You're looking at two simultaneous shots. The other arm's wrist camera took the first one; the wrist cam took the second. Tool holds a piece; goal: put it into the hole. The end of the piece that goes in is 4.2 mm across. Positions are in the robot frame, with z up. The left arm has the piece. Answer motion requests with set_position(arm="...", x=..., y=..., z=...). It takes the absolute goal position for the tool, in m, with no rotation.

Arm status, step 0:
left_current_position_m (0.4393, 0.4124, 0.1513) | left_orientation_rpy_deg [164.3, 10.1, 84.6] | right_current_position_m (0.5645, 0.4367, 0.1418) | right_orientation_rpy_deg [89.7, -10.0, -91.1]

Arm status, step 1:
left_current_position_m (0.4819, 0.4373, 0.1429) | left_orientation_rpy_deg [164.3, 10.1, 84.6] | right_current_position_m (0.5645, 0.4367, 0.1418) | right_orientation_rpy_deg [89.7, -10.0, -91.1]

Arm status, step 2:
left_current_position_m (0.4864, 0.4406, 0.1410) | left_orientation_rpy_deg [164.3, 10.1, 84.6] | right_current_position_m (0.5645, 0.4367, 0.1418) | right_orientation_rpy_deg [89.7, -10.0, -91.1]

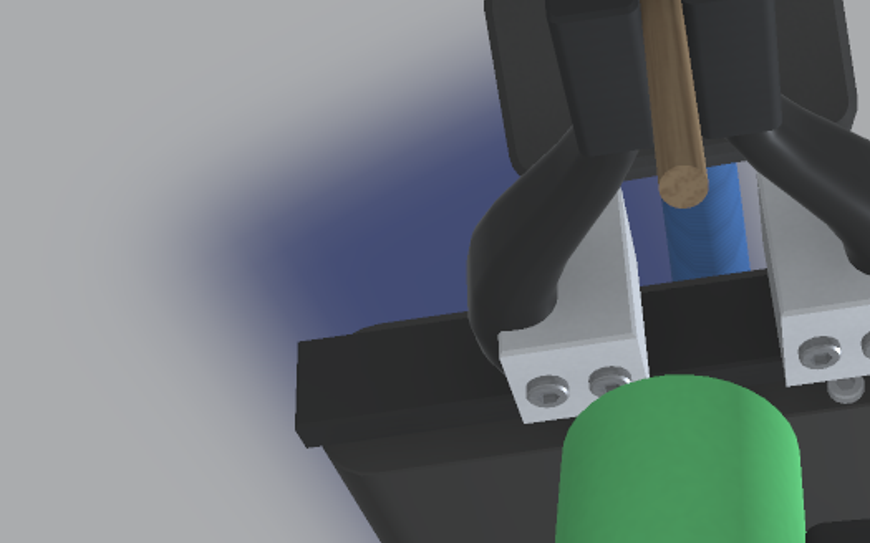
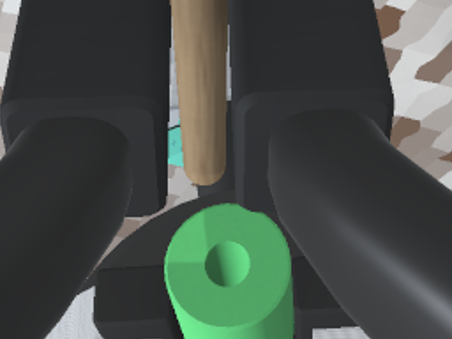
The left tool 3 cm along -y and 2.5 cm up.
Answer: set_position(arm="left", x=0.4864, y=0.4106, z=0.1660)

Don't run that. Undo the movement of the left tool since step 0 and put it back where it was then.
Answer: set_position(arm="left", x=0.4393, y=0.4124, z=0.1513)
